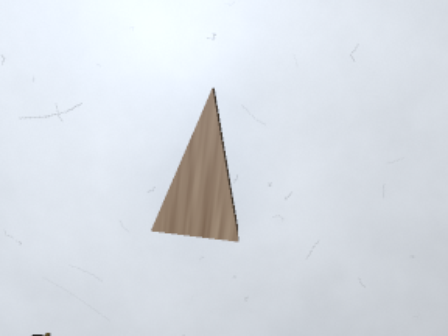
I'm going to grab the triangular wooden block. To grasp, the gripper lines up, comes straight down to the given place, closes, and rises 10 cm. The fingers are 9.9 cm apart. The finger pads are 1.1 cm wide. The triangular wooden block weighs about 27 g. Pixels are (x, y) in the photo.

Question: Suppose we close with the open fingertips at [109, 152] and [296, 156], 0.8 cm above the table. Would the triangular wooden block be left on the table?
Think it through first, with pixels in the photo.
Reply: Way in: clear.
The fingers overlap it by 2.0 cm from their tips.
Width at the pads: 2.3 cm
Once gripped, the pads press on it about 15° from head-on.
Weight: about 27 g
Center of mass: [202, 183], 1.4 cm horizontally from the middle of where it's gripped
The pads can hold that.
Answer: No.
